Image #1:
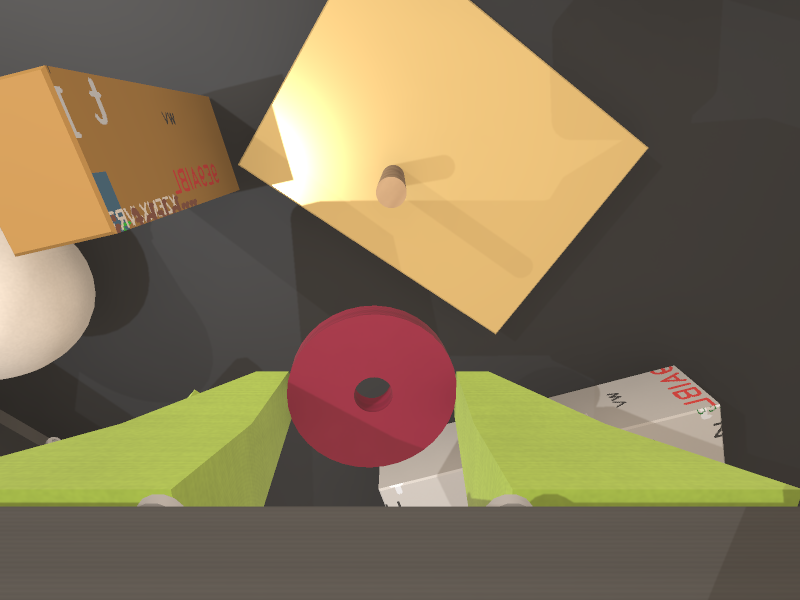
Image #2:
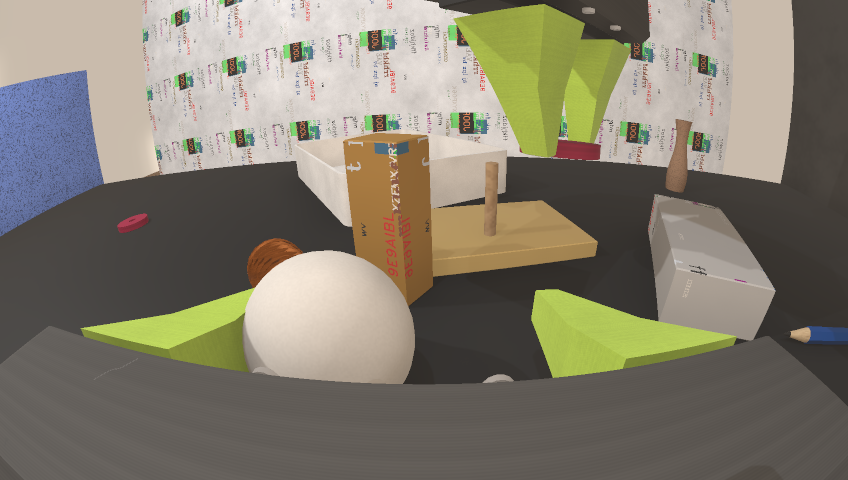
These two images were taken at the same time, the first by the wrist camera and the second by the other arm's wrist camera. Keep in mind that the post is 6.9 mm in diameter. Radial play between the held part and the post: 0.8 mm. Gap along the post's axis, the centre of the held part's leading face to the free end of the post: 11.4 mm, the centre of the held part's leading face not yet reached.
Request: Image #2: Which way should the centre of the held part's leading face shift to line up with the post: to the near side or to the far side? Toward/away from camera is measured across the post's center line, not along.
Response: far side

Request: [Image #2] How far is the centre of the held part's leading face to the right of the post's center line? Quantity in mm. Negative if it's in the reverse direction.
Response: 33

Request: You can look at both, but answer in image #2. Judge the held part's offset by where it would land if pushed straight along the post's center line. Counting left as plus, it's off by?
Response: -33 mm

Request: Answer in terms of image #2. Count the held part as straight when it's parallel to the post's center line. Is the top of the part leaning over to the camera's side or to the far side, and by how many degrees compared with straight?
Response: To the far side, 6 degrees.

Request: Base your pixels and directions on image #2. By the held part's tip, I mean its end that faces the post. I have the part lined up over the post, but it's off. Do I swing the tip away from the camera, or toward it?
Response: Away from the camera.

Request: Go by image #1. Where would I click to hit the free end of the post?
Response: (391,192)

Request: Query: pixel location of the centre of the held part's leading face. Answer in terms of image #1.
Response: (372,381)

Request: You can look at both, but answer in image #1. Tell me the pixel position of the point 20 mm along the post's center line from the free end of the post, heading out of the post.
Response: (389,205)

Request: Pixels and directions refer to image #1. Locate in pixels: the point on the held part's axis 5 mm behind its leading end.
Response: (373,391)

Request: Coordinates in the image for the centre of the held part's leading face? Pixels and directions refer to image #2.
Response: (559,154)

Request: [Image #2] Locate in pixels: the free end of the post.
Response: (492,163)

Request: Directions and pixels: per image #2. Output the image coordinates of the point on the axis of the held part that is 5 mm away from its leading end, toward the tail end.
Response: (560,143)

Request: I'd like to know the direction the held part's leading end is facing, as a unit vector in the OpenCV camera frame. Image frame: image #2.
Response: [0.00, 0.95, 0.33]

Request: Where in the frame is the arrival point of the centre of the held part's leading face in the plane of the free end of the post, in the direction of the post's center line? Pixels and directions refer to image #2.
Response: (557,179)

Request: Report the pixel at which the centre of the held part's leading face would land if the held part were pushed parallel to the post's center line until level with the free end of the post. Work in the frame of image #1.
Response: (374,359)

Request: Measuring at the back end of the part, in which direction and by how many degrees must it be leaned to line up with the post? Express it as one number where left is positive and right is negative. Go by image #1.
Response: +5°

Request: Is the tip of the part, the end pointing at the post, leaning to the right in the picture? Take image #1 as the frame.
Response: No

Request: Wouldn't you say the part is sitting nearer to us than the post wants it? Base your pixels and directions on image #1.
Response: No

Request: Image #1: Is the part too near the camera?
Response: No

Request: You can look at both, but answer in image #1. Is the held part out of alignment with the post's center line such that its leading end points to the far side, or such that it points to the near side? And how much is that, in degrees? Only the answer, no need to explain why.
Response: far side, 4 degrees
